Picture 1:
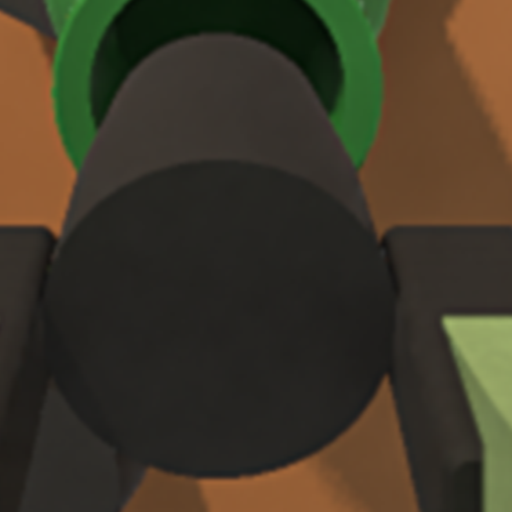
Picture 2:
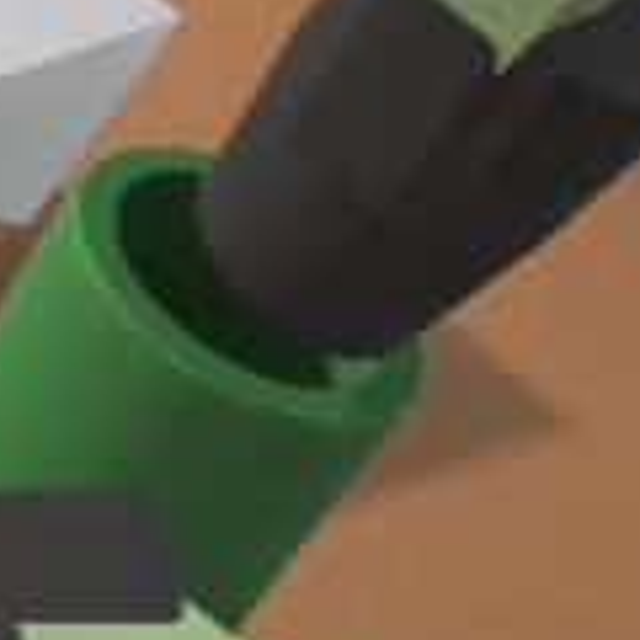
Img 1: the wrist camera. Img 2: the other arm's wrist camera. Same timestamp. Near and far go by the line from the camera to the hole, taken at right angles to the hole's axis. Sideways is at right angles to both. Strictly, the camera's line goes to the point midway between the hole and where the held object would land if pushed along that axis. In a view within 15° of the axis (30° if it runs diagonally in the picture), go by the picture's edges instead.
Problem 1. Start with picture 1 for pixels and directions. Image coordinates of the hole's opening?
(217, 91)
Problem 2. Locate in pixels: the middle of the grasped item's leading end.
(216, 135)
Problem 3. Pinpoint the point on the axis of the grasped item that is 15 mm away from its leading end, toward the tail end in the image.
(217, 233)
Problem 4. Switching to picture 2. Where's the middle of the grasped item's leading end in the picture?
(302, 258)
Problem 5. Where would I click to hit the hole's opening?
(250, 275)
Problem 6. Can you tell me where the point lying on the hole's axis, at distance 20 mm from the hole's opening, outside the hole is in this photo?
(408, 42)
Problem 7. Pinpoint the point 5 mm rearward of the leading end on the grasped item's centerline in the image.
(348, 208)
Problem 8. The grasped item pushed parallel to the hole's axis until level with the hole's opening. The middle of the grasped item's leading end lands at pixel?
(274, 299)
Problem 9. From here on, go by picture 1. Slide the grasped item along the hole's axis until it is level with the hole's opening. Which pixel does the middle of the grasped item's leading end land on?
(216, 119)
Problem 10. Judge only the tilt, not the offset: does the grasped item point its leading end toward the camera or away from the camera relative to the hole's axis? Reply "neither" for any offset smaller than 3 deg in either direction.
toward
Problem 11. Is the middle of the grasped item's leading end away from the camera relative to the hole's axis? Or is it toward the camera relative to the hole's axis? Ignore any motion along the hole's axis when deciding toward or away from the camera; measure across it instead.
away
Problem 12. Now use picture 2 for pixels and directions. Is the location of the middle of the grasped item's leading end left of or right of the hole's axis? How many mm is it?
2.1 mm right
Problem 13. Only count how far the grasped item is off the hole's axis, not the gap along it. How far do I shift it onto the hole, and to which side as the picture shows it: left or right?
2.1 mm to the left
